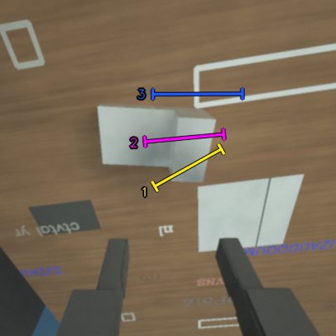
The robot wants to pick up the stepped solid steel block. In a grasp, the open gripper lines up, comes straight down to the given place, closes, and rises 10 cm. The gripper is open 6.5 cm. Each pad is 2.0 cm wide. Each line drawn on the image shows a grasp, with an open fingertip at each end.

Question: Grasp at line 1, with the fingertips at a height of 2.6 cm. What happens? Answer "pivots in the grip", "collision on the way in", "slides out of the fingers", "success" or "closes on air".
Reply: pivots in the grip
